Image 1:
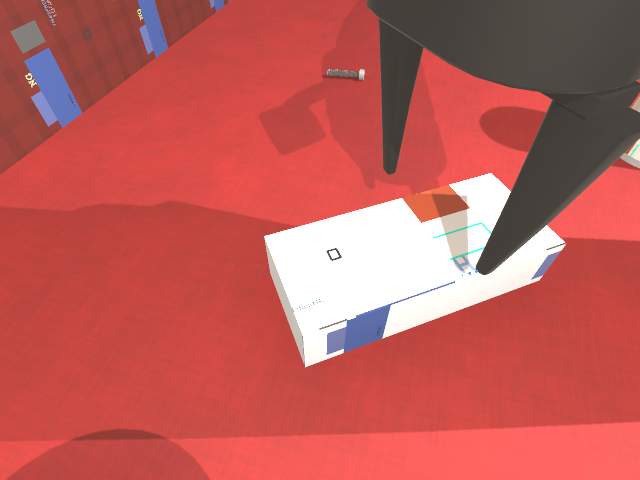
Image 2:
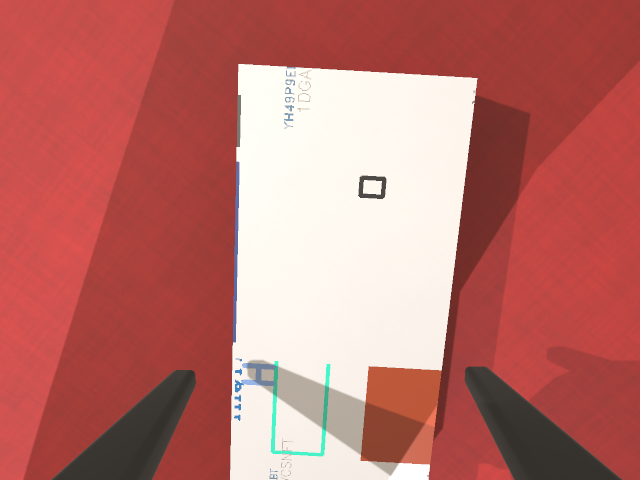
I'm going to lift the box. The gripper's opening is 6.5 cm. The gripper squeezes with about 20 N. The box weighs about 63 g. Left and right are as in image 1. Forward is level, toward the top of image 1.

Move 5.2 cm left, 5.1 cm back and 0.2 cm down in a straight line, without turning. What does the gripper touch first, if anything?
Nothing
